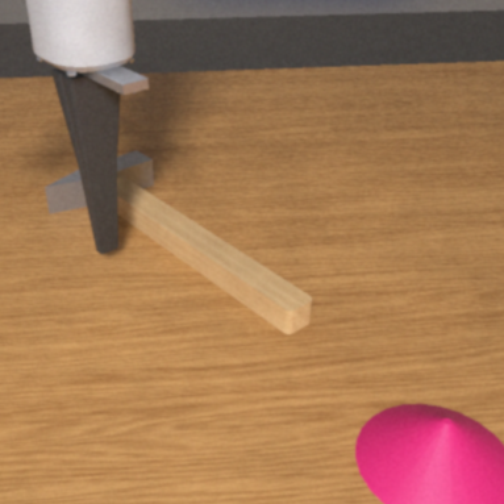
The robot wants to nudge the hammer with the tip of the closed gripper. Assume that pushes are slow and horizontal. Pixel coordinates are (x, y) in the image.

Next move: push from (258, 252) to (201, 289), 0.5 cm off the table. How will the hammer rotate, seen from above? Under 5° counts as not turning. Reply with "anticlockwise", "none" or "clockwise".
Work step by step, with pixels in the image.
In the image, it goes mostly left.
The center of mass is at (117, 187). Projected to the push's height, it's at (118, 194).
The push's line passes below the center of mass.
Pushing left, below the center of mass, turns it clockwise.
Answer: clockwise
